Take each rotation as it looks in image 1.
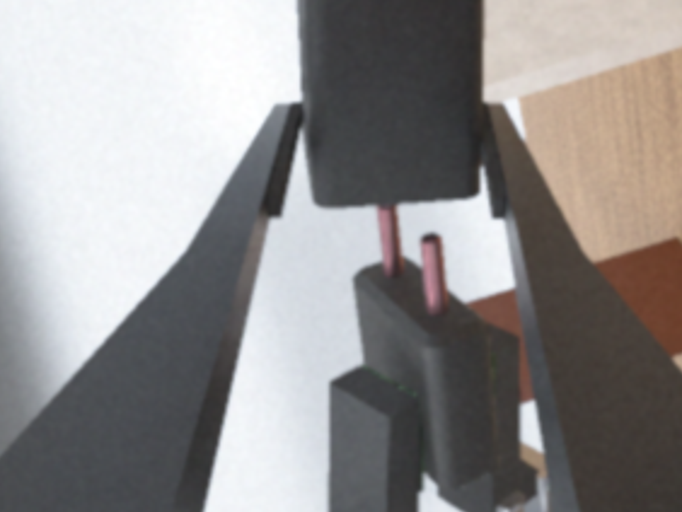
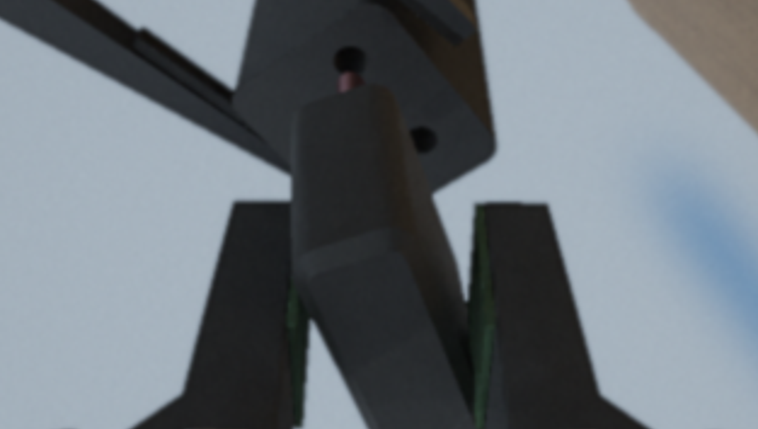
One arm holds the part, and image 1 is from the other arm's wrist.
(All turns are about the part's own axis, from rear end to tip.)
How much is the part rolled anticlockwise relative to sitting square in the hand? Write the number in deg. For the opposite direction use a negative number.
-18.8
